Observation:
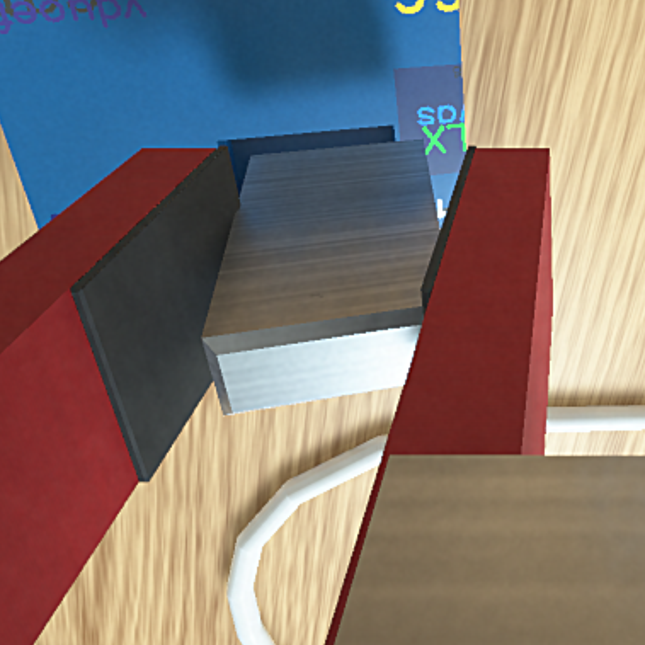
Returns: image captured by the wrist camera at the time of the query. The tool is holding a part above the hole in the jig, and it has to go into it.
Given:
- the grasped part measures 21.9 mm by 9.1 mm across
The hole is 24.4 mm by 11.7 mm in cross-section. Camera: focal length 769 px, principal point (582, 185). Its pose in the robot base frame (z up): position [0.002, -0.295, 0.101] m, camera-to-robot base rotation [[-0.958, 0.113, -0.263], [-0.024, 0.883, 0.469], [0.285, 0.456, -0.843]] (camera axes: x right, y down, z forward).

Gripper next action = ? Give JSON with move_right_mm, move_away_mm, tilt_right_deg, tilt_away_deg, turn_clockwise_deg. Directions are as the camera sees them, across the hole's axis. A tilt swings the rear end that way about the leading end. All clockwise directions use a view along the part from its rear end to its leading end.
{"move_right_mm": -4.1, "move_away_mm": 4.5, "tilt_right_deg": 2, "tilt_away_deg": 0, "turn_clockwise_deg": 1}

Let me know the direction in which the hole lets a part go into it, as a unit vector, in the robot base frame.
[0.00, 0.00, -1.00]

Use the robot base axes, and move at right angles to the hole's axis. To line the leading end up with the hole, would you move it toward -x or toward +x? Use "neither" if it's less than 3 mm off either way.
+x

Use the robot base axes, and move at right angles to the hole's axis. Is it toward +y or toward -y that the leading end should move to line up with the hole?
+y

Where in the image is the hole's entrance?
(313, 168)

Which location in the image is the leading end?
(344, 173)

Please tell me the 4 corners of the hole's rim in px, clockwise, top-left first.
(216, 140), (393, 124), (400, 193), (232, 212)

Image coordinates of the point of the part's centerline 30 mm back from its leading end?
(340, 303)

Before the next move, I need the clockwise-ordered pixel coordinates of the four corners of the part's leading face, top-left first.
(263, 159), (414, 144), (419, 187), (272, 203)

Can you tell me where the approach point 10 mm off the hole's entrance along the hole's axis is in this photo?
(312, 200)

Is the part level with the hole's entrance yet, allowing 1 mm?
No

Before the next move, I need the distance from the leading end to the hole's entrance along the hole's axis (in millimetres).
10.9 mm

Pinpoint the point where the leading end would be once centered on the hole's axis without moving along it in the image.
(312, 203)

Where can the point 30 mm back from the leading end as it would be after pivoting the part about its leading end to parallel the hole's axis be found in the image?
(350, 302)

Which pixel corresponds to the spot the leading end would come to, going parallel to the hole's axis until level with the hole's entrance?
(342, 141)

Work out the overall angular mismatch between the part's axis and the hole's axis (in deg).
2 deg
